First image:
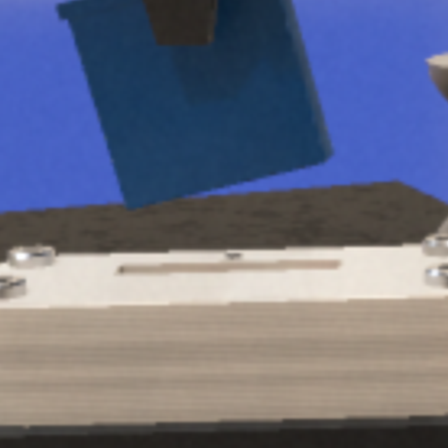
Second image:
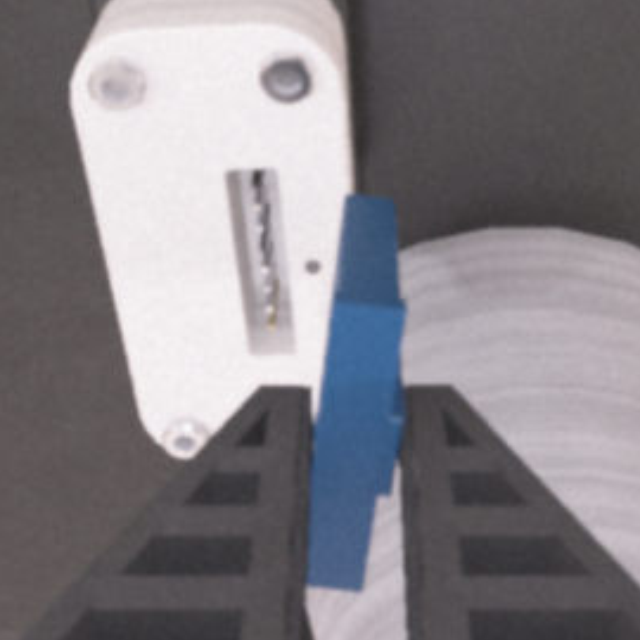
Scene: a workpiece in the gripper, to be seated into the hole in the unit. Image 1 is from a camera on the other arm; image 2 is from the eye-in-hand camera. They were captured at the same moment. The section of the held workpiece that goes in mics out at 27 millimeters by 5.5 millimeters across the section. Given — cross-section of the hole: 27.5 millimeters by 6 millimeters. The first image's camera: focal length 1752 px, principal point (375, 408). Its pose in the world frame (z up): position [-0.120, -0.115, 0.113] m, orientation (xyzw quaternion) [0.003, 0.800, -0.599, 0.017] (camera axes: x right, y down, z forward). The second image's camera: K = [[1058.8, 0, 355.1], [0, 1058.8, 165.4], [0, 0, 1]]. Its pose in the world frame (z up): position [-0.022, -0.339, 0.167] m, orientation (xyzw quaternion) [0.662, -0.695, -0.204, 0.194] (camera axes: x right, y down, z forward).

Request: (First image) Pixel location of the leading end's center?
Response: (230, 183)
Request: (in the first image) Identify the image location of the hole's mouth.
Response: (229, 266)
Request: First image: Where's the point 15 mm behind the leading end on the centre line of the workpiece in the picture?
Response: (196, 66)
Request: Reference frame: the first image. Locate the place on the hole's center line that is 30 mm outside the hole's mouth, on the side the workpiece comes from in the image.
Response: (215, 14)
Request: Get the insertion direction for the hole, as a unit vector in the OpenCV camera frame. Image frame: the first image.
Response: [0.03, 0.96, 0.28]
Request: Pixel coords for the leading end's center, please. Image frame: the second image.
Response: (354, 310)
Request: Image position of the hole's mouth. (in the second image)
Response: (262, 267)
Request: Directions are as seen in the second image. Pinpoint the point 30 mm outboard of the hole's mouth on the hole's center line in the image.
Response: (238, 470)
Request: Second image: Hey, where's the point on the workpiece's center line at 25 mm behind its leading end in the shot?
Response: (349, 444)
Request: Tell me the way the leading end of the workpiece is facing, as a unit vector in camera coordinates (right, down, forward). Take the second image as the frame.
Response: [0.02, -0.34, 0.94]
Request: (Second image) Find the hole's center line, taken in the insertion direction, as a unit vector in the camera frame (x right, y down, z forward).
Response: [0.00, -0.54, 0.84]
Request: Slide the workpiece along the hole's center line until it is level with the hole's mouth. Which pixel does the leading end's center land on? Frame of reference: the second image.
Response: (354, 261)
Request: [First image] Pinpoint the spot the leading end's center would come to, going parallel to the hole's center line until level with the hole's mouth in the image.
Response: (233, 249)
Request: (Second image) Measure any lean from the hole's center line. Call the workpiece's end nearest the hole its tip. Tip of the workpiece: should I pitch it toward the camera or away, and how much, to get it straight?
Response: Toward, 13°
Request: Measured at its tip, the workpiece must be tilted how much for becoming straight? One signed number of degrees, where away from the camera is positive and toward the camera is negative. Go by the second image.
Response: -13°
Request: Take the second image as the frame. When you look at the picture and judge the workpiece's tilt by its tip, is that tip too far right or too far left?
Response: The tip is too far right.
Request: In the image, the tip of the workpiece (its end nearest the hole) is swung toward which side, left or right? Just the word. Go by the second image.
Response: right
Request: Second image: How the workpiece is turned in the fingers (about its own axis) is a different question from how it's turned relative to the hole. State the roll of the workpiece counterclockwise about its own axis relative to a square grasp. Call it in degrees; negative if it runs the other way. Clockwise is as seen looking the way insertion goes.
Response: -7
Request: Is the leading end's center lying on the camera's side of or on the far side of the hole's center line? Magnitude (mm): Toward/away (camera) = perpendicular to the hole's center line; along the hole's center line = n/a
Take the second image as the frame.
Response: camera's side, 1.7 mm
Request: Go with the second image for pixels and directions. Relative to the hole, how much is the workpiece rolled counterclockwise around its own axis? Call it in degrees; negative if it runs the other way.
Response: -10
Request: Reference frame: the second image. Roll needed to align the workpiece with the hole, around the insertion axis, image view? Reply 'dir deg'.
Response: ccw 10
